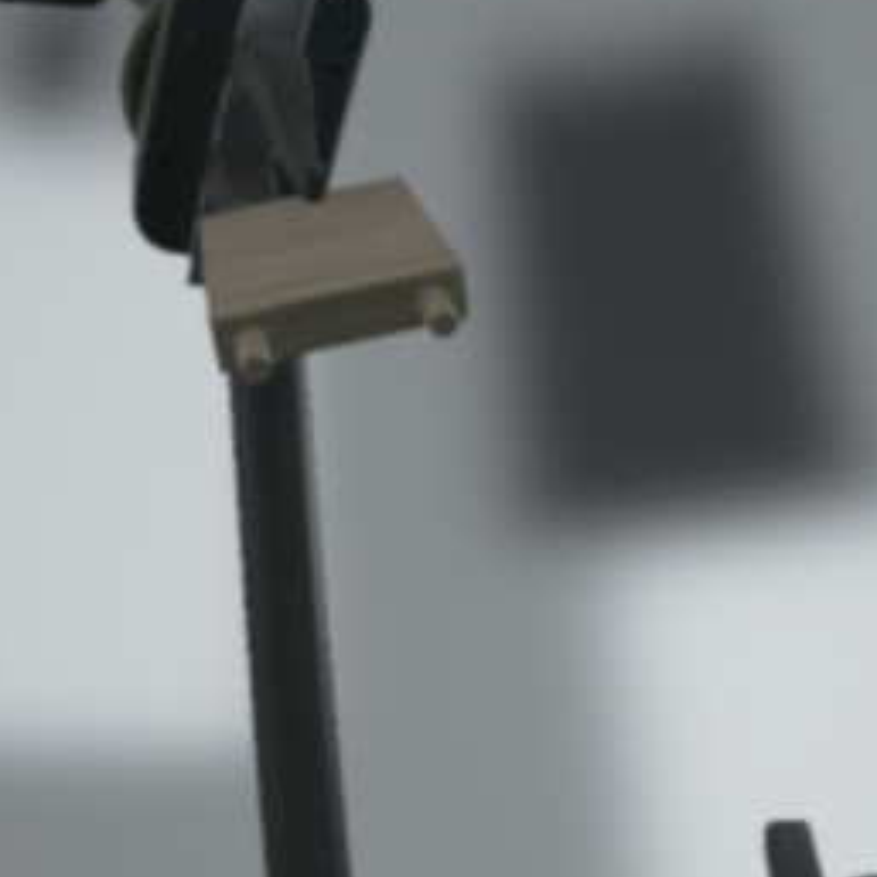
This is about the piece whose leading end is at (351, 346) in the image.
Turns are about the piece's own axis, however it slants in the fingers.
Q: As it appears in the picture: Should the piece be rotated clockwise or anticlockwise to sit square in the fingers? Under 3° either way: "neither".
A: clockwise

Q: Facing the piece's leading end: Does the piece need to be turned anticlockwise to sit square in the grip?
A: no

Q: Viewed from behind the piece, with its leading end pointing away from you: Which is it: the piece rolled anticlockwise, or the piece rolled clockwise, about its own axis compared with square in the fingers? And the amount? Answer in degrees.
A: 22° clockwise
